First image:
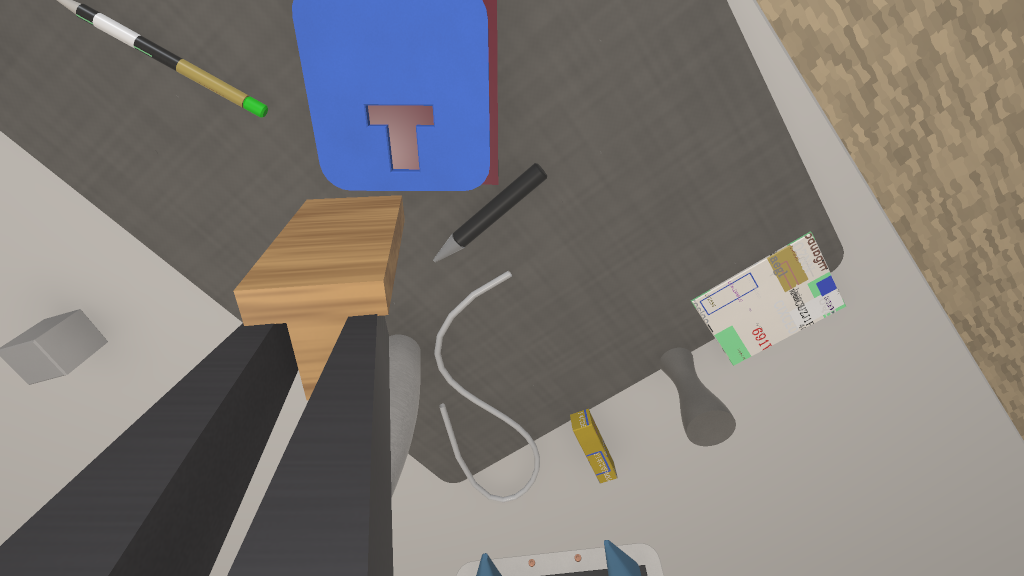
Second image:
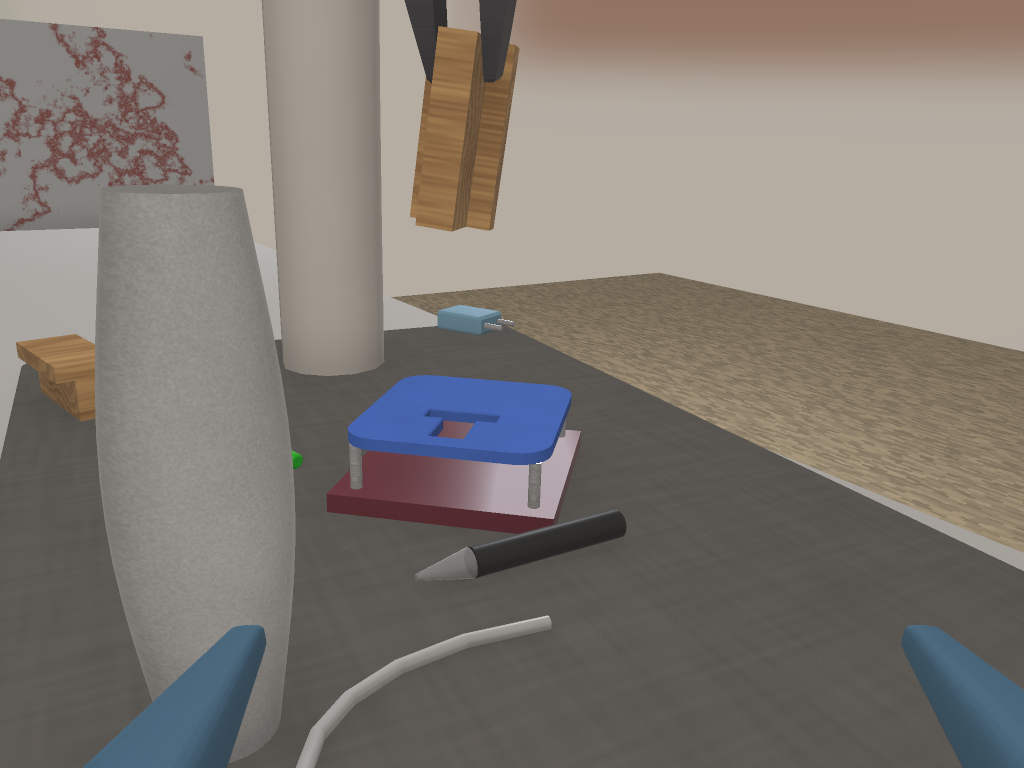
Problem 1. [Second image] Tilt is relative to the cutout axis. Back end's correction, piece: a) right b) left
b
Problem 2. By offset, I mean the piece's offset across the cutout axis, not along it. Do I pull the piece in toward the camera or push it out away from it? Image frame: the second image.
Push it out away from the camera, 16.6 mm.
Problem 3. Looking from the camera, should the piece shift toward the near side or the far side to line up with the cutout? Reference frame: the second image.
Far side
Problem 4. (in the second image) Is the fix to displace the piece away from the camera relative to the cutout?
Yes
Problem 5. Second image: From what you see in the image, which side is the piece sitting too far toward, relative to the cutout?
The left
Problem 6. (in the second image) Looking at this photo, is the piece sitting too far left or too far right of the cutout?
It's sitting too far left.
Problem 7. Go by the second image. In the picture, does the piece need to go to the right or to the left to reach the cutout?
It needs to go to the right.
